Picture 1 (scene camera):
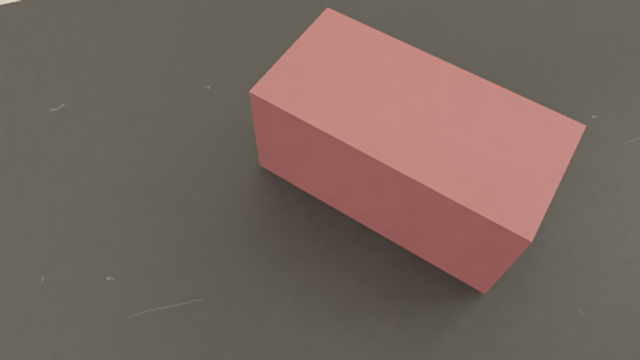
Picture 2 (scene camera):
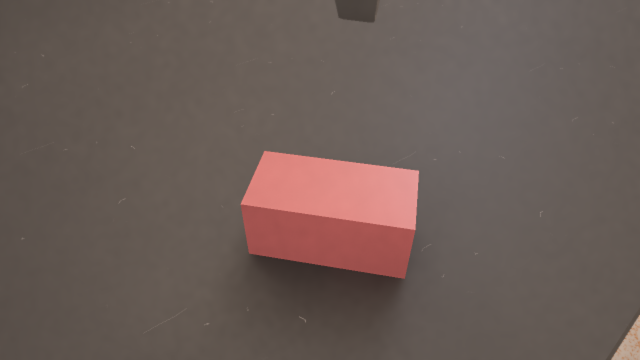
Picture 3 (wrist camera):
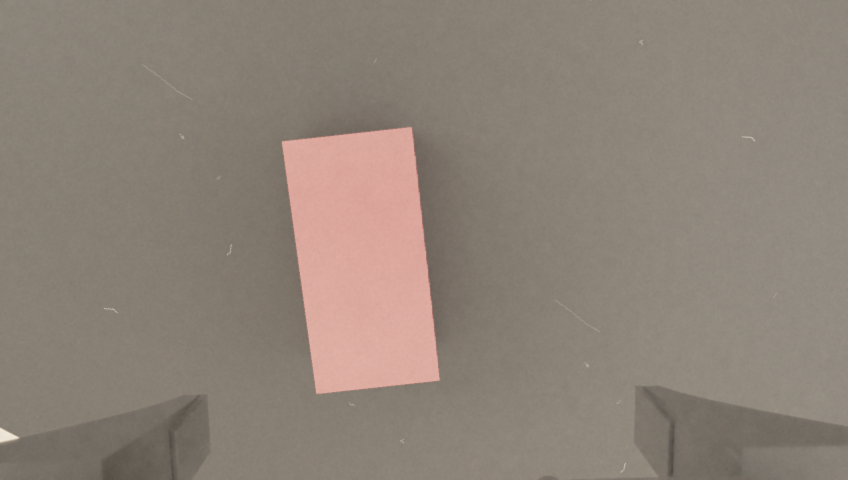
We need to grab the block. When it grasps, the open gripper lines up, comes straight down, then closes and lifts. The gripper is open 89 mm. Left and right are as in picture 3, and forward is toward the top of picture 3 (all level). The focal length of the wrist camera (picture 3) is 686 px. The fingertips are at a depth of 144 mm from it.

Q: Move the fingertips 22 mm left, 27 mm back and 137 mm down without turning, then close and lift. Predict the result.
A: It's held firmly, and lifts cleanly.
